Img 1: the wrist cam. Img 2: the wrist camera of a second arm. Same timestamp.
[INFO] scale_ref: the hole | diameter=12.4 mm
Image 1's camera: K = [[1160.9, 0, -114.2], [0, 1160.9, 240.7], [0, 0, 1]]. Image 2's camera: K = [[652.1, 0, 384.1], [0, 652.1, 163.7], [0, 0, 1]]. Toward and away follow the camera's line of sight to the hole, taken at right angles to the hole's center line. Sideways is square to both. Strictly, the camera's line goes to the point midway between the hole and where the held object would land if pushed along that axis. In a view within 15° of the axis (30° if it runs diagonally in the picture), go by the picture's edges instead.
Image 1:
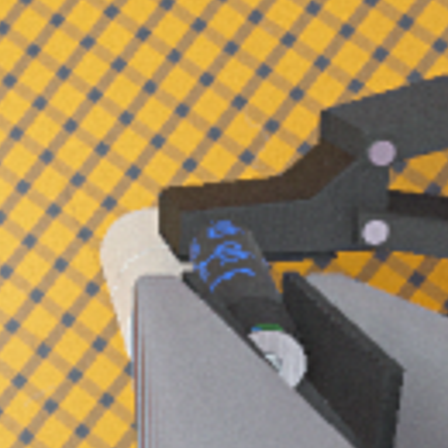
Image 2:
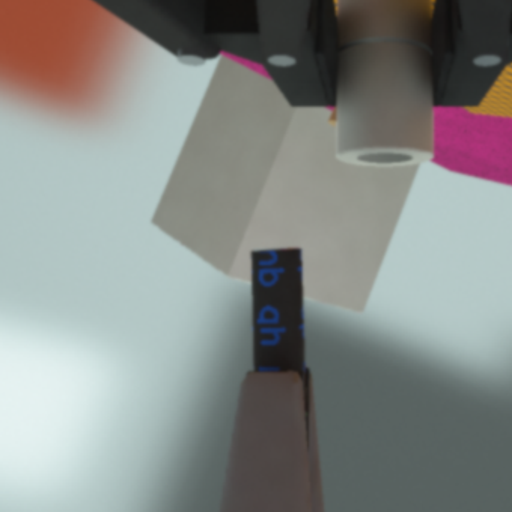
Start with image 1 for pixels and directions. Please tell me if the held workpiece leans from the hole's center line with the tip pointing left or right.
right

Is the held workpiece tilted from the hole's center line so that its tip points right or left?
right

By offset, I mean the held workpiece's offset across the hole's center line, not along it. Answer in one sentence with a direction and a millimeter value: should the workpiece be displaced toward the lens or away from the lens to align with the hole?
It should be displaced 19.0 mm away from the lens.

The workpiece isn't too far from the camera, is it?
No, it isn't.

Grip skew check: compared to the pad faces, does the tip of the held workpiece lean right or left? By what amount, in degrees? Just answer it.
8° right

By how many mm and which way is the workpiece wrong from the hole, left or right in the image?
12.6 mm right

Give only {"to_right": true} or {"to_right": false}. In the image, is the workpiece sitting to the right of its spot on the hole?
{"to_right": true}
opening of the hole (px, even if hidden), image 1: [184, 337]
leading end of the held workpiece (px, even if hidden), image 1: [222, 250]
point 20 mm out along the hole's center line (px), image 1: [202, 381]
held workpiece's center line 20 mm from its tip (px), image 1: [240, 295]
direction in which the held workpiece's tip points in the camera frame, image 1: [0.14, -0.32, 0.94]
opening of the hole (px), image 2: [384, 158]
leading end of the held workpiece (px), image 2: [276, 248]
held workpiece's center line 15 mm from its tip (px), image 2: [278, 321]
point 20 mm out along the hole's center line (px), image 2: [385, 251]
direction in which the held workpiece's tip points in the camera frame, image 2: [-0.04, -0.99, 0.11]
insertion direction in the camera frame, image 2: [0.00, -0.99, 0.17]
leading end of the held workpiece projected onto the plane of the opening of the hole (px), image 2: [278, 156]
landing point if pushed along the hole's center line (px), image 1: [202, 219]

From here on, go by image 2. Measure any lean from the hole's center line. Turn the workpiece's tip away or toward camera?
away

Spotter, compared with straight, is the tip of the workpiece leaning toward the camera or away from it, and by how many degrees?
Toward the camera, 3°
